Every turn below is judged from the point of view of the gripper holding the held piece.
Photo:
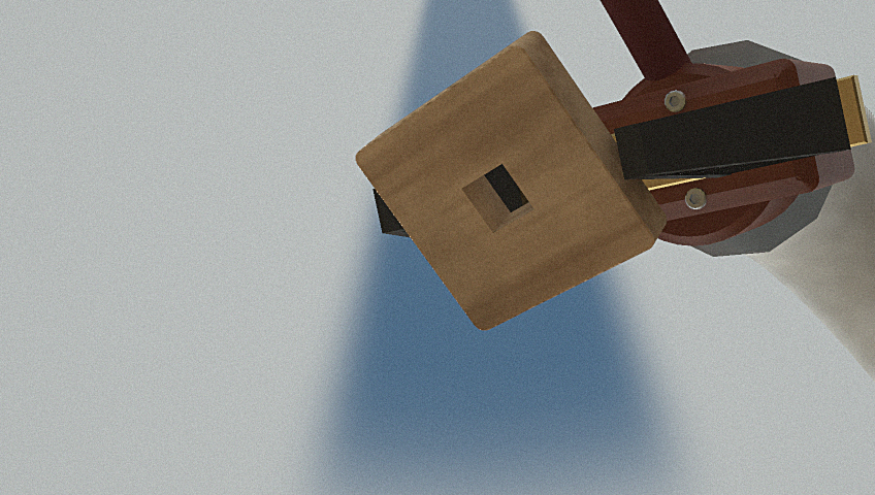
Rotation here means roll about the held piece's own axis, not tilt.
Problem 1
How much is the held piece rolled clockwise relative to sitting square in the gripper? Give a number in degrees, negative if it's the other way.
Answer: 16

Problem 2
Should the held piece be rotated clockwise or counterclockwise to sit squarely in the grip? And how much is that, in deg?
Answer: 16° counterclockwise
